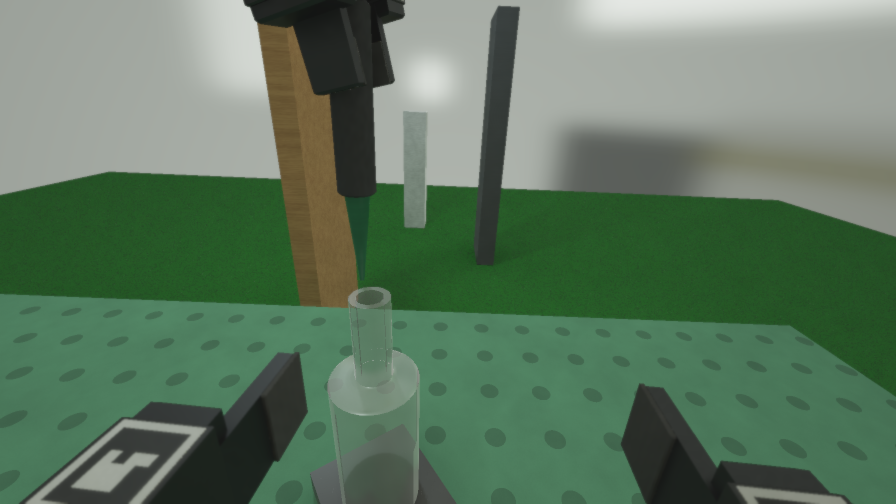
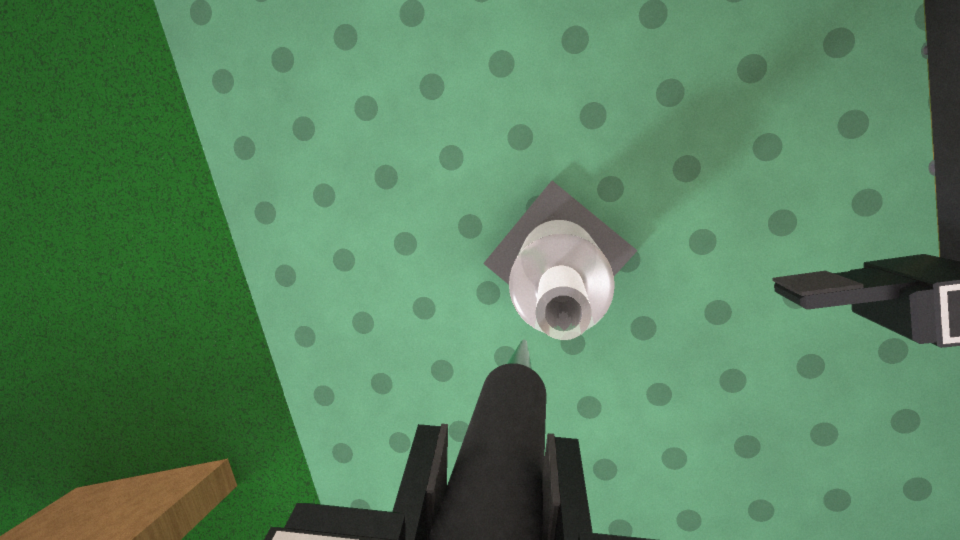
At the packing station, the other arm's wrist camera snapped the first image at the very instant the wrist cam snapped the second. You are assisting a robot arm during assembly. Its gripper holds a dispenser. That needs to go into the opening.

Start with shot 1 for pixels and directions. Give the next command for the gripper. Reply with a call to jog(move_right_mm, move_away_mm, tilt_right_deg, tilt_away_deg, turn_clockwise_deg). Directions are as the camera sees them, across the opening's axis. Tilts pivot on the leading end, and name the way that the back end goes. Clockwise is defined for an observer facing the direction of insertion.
jog(2.9, -16.9, -1, 0, 0)
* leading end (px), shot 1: (362, 279)
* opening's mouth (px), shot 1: (369, 297)
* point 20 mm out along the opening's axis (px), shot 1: (367, 256)
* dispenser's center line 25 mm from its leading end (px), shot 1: (359, 231)
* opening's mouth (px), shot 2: (563, 313)
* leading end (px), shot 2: (523, 342)
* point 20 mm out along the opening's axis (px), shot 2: (564, 330)
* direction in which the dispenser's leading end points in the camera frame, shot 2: [0.15, -0.15, 0.98]
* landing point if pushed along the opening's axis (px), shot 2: (523, 342)
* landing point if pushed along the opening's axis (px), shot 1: (362, 279)
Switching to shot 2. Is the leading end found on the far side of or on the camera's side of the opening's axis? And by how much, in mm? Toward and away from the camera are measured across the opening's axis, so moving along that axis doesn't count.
11.4 mm to the far side
